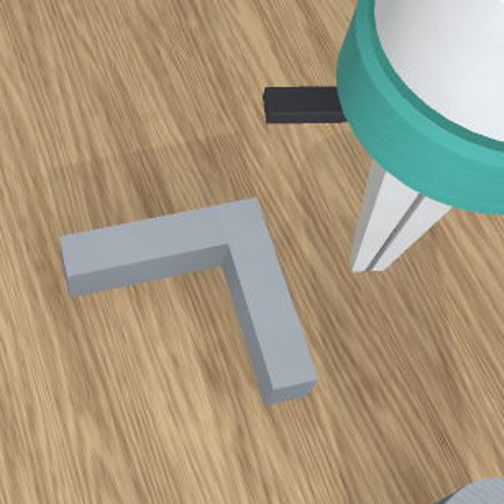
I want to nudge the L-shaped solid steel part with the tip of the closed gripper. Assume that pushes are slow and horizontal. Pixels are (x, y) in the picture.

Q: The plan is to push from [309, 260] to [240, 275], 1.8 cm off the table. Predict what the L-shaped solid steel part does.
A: It slides along with almost no turn.
